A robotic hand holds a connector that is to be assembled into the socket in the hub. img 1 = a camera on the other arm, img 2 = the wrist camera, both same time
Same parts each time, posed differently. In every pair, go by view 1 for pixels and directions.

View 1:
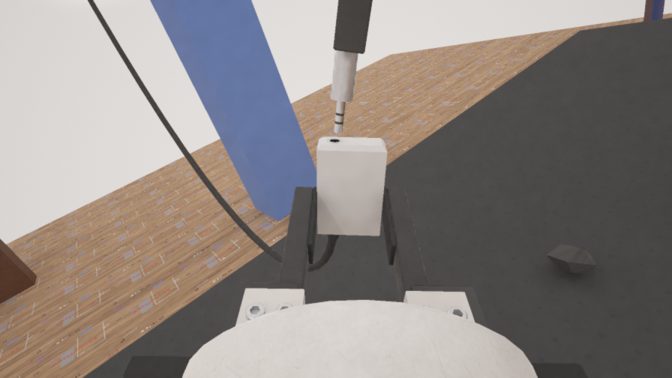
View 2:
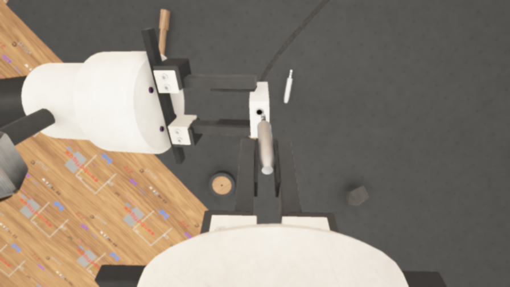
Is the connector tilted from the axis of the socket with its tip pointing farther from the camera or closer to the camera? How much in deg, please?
1° closer

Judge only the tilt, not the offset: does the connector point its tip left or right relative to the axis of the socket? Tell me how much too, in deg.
5° left

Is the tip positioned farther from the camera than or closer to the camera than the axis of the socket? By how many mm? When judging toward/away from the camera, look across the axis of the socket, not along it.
2.5 mm farther

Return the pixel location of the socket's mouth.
[334, 140]

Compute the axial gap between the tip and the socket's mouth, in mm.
2.5

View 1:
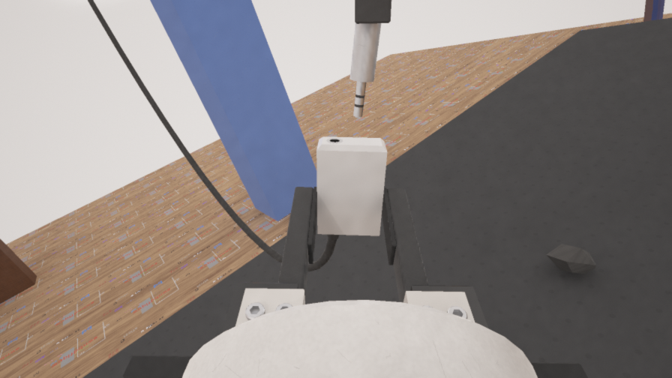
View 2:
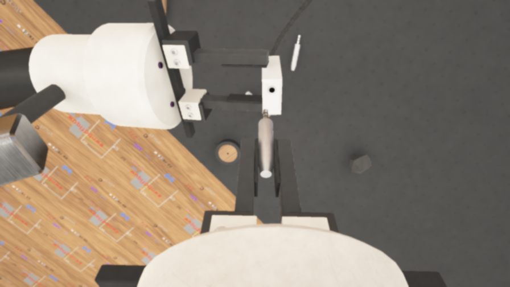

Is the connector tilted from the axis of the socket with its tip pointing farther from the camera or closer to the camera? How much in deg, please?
1° farther

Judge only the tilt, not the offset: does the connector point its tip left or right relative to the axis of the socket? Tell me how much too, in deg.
4° left

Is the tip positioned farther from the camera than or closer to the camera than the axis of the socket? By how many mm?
4.5 mm closer

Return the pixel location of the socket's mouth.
[334, 140]

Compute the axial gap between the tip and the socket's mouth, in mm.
11.4

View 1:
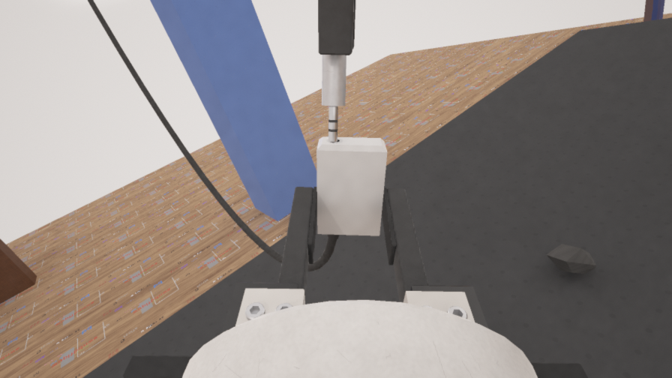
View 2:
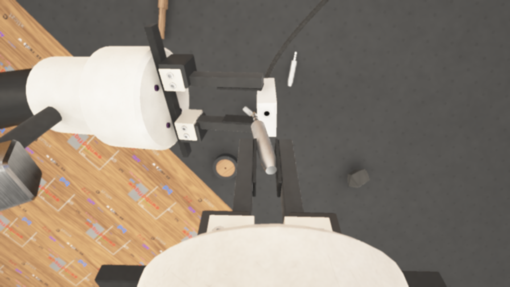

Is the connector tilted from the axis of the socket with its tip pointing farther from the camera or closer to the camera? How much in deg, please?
10° closer

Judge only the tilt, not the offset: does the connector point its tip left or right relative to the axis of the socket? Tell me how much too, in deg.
0°

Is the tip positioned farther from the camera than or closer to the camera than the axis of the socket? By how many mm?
8.3 mm closer

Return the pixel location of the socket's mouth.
[334, 140]

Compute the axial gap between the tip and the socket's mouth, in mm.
2.3

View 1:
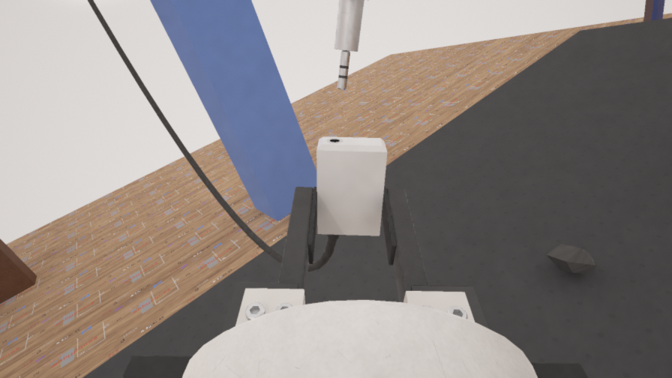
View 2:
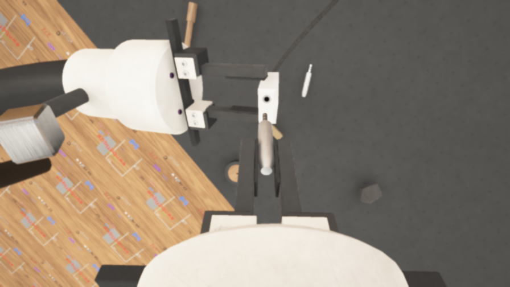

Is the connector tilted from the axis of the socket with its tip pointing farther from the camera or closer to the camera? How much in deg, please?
6° closer

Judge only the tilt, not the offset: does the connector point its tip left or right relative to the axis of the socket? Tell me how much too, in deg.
5° left

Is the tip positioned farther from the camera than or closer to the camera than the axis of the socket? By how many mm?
0.4 mm farther

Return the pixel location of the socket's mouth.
[334, 140]

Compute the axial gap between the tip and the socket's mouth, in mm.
20.8

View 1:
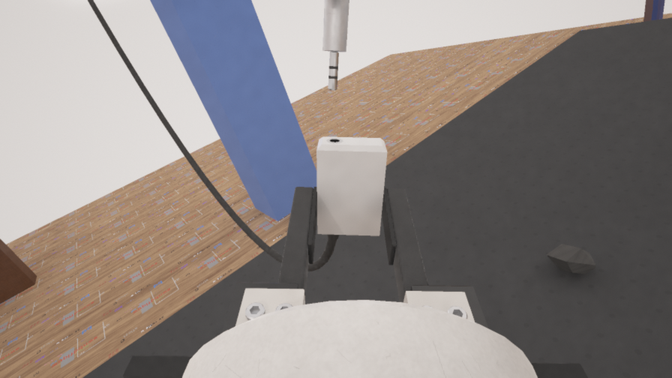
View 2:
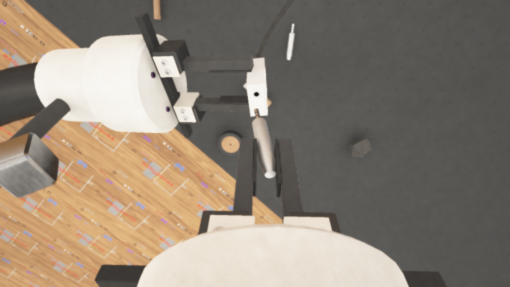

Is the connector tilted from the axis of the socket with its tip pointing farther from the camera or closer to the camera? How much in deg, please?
8° closer

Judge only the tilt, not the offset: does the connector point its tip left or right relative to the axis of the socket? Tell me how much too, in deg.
2° left

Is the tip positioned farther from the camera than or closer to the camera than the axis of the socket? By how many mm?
0.1 mm farther

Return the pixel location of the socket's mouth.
[334, 140]

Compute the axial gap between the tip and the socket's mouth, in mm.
20.5

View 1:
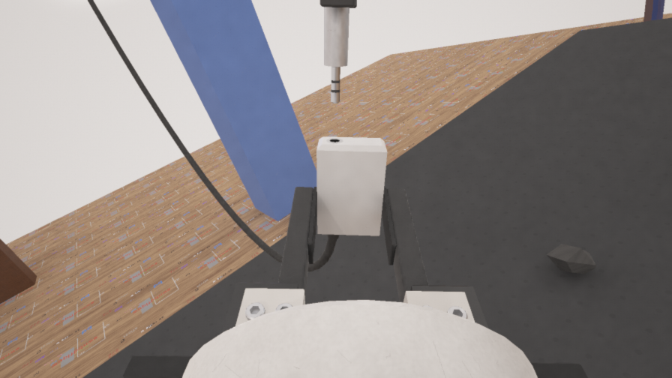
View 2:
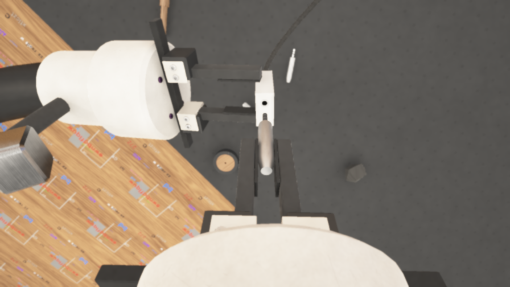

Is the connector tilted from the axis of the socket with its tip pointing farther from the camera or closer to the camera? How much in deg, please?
0°

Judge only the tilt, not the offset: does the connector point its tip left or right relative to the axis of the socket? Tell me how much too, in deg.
0°

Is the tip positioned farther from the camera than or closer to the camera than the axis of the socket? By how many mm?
0.0 mm

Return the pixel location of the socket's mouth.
[334, 140]

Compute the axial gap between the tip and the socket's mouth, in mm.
15.7
